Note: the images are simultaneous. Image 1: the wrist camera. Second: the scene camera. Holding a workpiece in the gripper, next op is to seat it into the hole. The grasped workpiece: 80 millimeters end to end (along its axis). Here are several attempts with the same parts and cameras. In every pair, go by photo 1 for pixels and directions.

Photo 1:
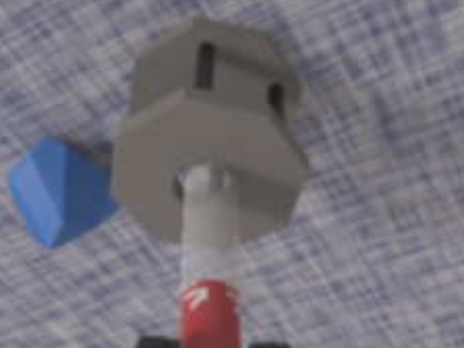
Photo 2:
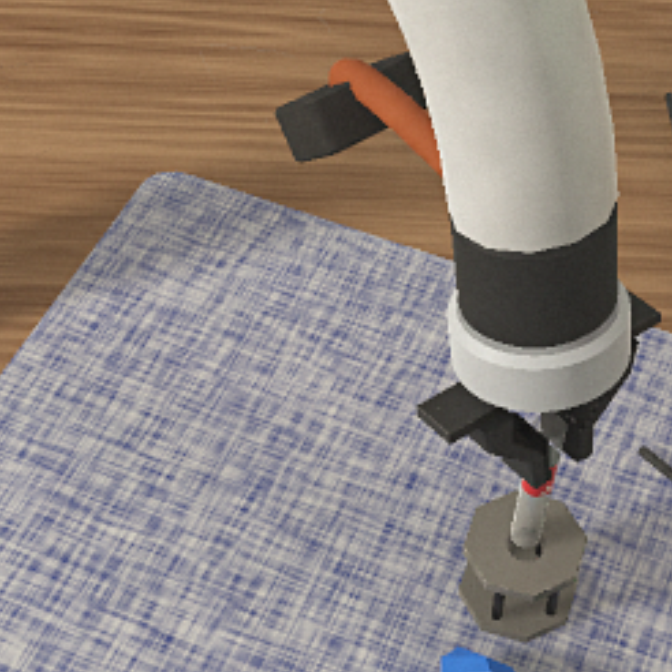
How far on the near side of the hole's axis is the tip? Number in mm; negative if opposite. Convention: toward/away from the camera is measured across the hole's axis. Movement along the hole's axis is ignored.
+3
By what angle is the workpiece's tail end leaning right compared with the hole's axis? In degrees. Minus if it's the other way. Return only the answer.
+3
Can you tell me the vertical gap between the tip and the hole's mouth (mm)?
0

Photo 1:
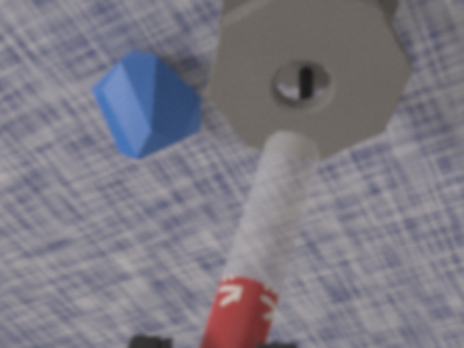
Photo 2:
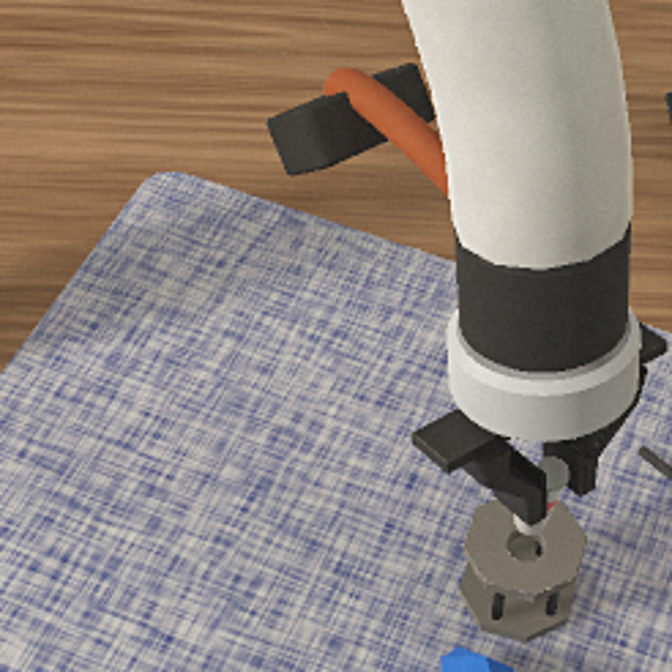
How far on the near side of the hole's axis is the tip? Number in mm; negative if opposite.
-1
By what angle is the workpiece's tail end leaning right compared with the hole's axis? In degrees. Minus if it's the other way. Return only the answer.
-13
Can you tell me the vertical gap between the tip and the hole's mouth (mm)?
23

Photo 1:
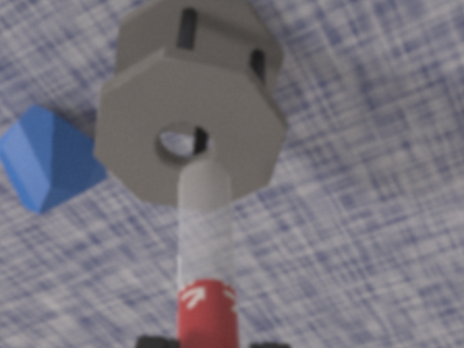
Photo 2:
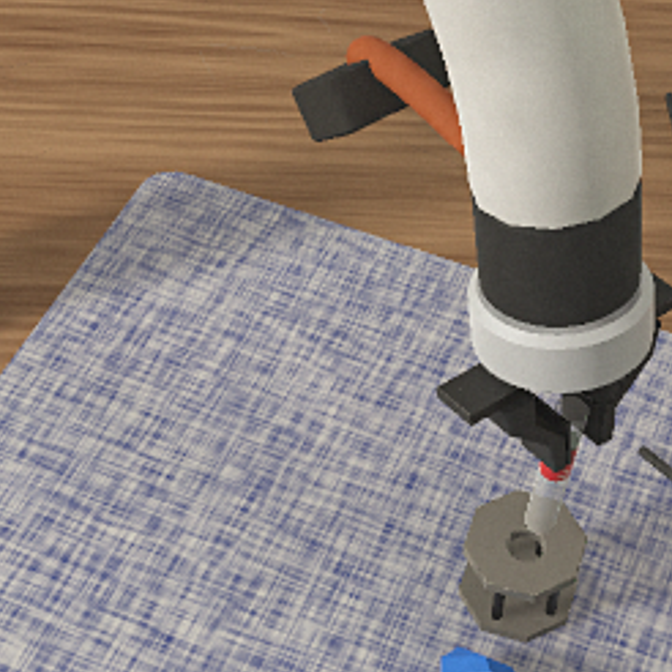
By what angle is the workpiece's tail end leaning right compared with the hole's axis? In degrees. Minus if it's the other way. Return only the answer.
+4
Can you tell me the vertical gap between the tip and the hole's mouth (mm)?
12
